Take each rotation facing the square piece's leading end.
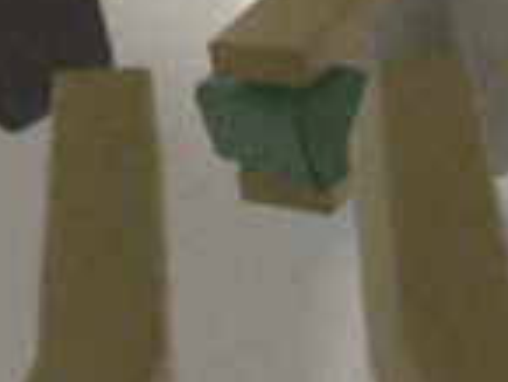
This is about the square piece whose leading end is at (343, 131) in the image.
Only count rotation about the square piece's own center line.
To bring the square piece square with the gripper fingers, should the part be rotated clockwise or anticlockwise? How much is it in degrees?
clockwise, 6.6°

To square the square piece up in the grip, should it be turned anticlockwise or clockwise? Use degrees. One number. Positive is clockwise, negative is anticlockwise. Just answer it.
+6.6
